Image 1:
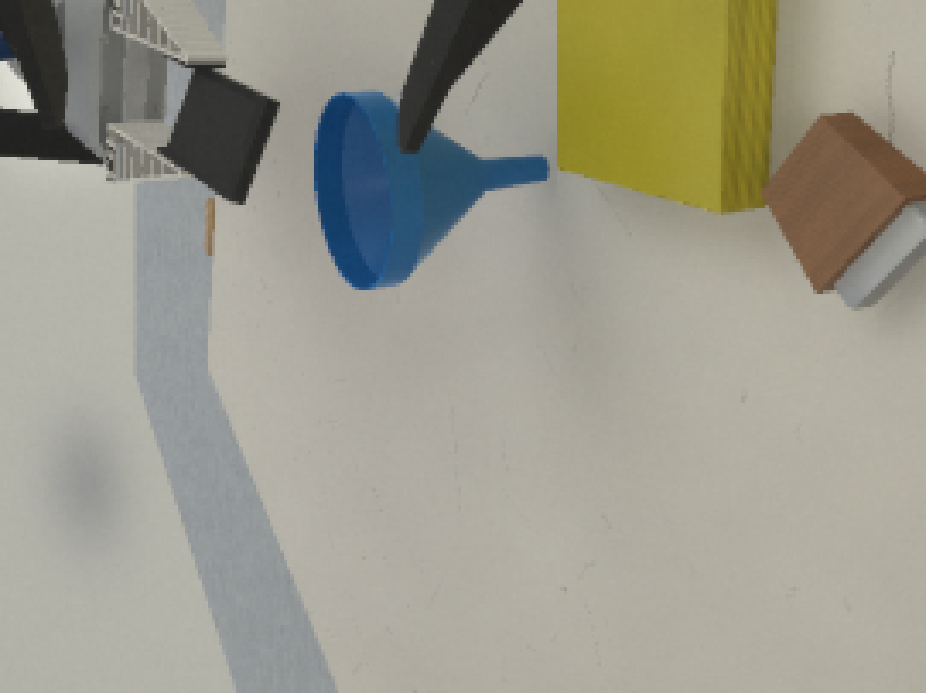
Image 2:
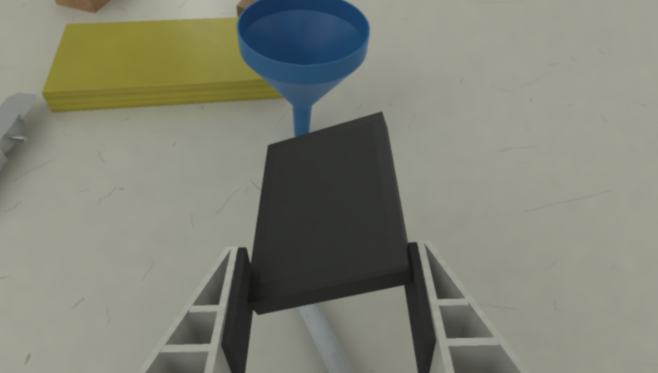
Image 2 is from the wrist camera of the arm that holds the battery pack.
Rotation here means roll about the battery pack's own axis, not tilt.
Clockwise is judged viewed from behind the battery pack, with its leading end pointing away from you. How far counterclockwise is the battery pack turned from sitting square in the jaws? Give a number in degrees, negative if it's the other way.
17
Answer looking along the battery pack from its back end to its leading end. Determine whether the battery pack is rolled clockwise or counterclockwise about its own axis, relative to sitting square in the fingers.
counterclockwise
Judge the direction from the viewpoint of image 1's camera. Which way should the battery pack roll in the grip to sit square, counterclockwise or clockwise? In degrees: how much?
counterclockwise, 17°
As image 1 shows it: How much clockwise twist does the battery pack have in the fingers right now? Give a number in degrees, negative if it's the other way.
17
